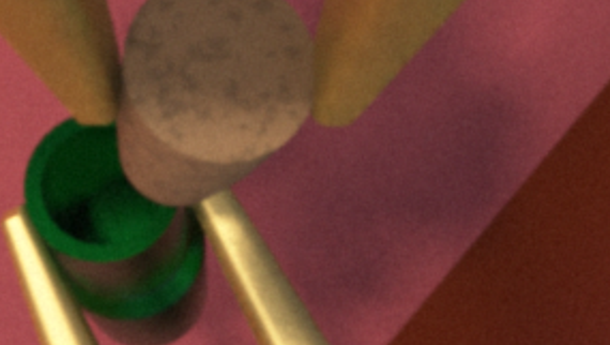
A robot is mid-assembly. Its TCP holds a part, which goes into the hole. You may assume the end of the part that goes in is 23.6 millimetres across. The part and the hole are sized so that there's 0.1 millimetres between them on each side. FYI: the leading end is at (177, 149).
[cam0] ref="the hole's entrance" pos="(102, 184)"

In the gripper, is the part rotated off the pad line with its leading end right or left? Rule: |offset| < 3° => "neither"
left
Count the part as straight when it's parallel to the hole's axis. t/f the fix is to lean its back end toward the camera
false
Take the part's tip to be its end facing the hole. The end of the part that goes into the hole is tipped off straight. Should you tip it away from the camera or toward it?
toward
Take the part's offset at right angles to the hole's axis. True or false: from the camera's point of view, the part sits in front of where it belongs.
True
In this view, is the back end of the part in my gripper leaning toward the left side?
No
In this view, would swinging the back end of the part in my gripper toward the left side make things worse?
No
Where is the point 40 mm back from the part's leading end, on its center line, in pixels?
(219, 69)
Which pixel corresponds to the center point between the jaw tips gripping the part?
(215, 88)
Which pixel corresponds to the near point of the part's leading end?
(191, 204)
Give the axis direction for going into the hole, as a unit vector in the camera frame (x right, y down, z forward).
[-0.01, 0.19, 0.98]
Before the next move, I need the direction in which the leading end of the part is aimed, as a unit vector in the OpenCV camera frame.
[-0.18, 0.14, 0.97]
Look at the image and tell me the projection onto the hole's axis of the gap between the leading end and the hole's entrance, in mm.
25 mm
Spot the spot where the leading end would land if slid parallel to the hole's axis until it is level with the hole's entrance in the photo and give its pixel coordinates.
(182, 188)
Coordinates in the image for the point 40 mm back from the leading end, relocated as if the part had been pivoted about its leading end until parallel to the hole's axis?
(165, 53)
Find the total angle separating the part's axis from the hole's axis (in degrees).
10°
